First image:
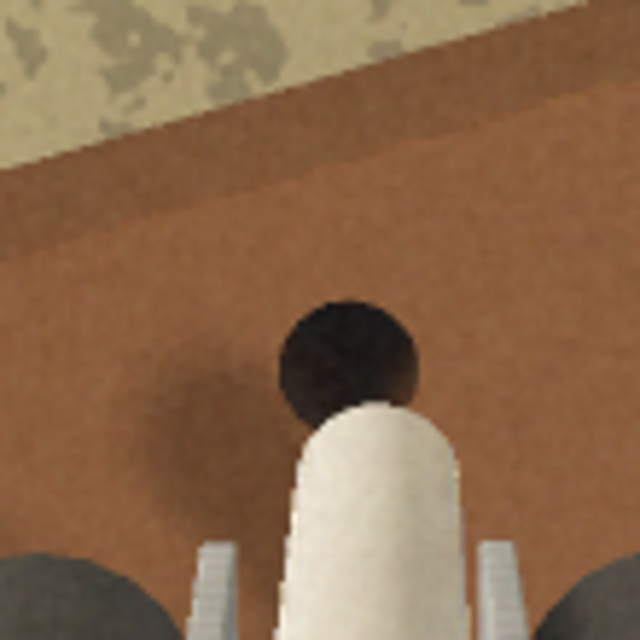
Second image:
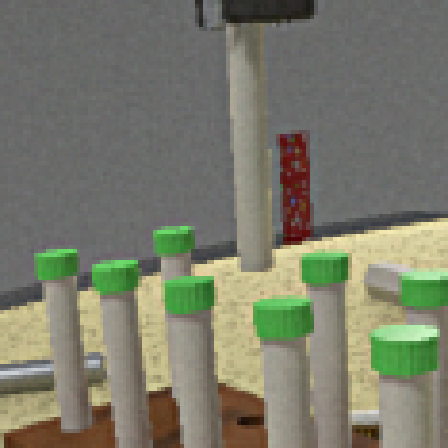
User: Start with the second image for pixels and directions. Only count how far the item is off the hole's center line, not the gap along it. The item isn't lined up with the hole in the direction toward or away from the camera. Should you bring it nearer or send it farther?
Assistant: Farther
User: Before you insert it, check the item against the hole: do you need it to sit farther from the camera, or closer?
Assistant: Farther
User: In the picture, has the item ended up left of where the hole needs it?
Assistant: No
